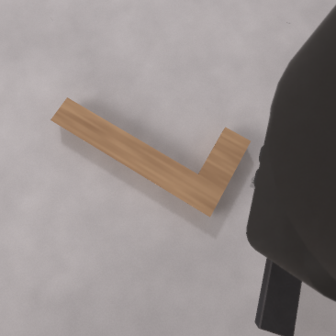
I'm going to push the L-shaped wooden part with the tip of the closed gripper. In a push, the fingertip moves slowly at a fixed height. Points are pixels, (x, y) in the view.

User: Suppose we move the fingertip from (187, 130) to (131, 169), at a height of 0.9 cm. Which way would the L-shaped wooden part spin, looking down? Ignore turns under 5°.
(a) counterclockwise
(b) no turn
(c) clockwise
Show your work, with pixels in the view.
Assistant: In the view, it goes mostly left.
The center of mass is at (156, 156).
The push's line passes through the center of mass.
Pushing left, through the center of mass, slides it with almost no turn.
Answer: b
